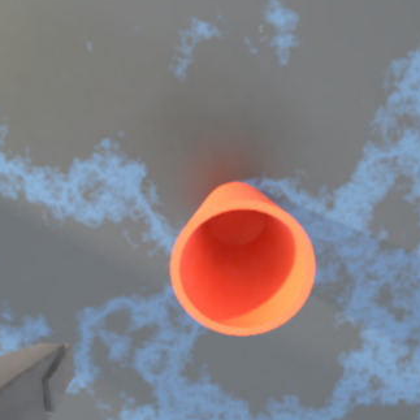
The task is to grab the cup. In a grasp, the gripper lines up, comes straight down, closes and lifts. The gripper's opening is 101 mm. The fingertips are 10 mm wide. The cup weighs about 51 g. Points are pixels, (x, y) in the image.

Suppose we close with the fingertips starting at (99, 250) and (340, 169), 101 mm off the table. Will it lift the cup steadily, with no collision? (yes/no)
no
